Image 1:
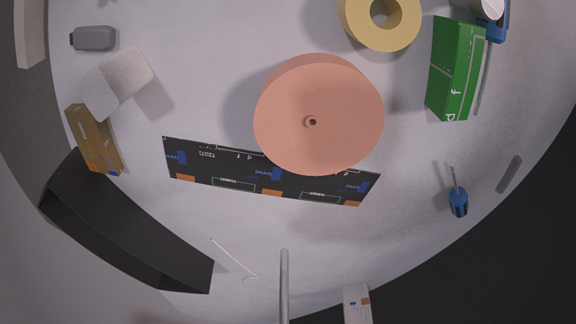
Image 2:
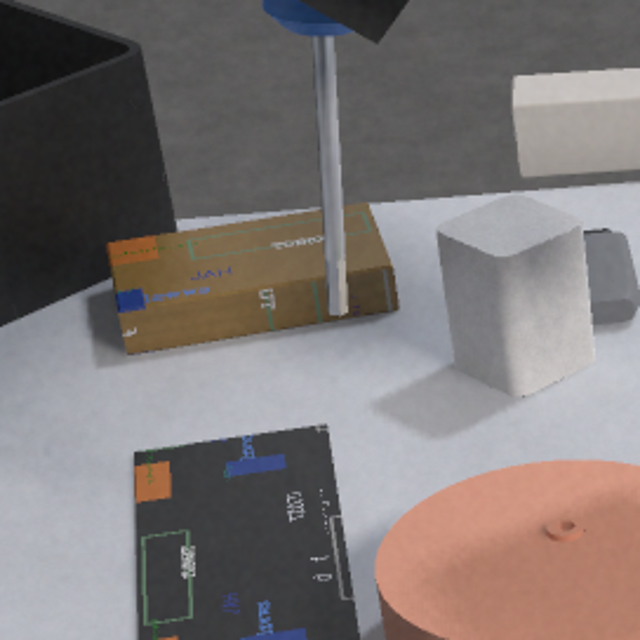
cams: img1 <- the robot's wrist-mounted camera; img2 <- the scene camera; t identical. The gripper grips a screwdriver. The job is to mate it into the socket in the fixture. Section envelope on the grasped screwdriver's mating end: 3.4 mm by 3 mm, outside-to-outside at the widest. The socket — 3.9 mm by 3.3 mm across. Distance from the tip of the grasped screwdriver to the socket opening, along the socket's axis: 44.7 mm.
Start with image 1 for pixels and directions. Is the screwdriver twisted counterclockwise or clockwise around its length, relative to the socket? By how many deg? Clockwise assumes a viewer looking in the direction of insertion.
Hard to tell from this view: probably between 12 degrees clockwise and 19 degrees counterclockwise. I'd look again from closer, or from another side.
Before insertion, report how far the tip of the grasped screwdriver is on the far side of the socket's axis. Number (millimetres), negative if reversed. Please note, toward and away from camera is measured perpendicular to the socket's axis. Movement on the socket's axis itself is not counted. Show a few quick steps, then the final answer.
Image 1: leading end at (284, 249), socket at (312, 122)
Image 2: leading end at (337, 312), socket at (564, 526)
Let g be the gap along the axis, d the offset away from image 1's camera, and s the offset to the right in image 1
s ≈ -14.8 mm
In image 1 it looks 46.9 mm out along the axis: 0.52 g + 0.84 d + 0.13 s = 46.9
In image 2 it looks 39.3 mm out along the axis: 0.85 g - 0.2 d - 0.48 s = 39.3
Solving: g = 45.0 mm, d = 30.3 mm
So: 30.3
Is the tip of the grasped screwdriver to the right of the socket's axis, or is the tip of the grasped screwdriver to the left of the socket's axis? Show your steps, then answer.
Leading end at (284, 249), socket at (312, 122)
Gap along the axis ≈ 44.7 mm
Pushed straight in, it lands at (285, 172)
Its miss has a component of 30.3 px left
Scale that way ≈ 2.05 px/mm
Offset = 30.3 / 2.05 = 14.8 mm
So: Left
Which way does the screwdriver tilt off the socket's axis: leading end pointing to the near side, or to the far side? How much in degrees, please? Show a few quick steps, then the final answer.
Leading end at (284, 249)
20 mm back along its center line: (284, 296)
If it were straight, that would be at (284, 297)
The difference has a component of 1.2 px to the near side
At about 0.61 px/mm, that's 1.2 / 0.61 = 2.0 mm
Its rear end leans asin(2.0 / 20) = 6° that way, so its leading end points to the far side
So: 6 degrees to the far side
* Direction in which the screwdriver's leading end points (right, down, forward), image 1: [0.00, -0.59, 0.81]
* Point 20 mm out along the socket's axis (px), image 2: (553, 427)
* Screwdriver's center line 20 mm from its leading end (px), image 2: (331, 199)
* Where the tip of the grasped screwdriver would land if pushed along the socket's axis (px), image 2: (375, 539)
